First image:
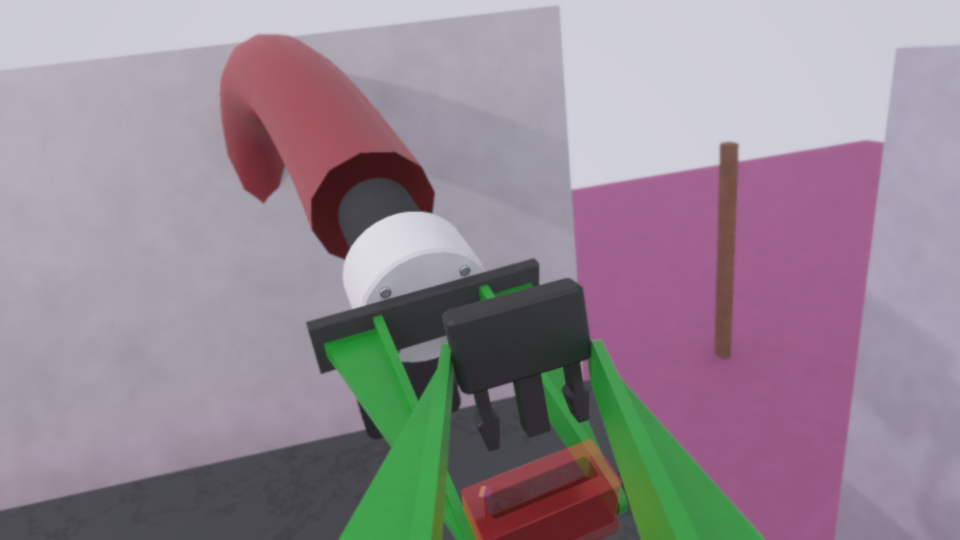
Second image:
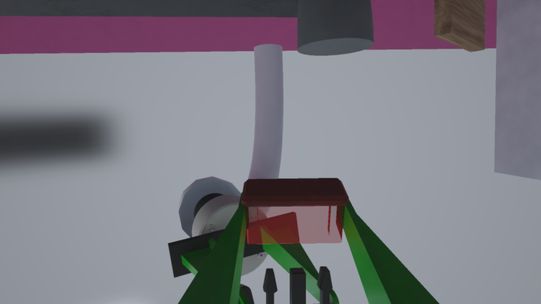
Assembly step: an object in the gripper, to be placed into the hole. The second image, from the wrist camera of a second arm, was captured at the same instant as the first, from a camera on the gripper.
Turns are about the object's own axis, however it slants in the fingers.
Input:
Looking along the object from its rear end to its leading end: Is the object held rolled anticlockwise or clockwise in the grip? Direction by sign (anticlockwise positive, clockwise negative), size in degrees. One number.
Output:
14.4
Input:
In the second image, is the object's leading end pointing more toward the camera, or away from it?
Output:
Toward
